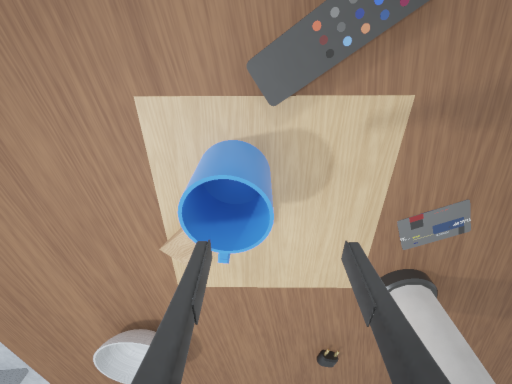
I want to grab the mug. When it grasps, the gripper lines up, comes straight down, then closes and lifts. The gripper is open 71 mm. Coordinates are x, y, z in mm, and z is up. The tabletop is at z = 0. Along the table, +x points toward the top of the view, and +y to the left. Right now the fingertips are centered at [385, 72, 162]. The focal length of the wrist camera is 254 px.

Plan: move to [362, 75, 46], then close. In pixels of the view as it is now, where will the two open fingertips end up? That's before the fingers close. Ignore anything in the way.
[229, 184] and [301, 184]

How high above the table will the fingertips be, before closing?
46 mm

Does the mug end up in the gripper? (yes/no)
yes

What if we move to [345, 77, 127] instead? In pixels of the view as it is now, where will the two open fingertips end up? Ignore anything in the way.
[217, 256] and [313, 257]

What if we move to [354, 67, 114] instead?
[231, 236] and [324, 236]

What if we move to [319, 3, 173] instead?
[326, 340] and [439, 341]

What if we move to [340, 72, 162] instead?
[217, 303] and [330, 304]

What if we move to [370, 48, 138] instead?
[256, 240] and [365, 241]

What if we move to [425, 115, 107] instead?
[154, 143] and [262, 143]

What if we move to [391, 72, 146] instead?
[215, 222] and [336, 223]

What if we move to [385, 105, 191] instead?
[127, 291] and [286, 293]
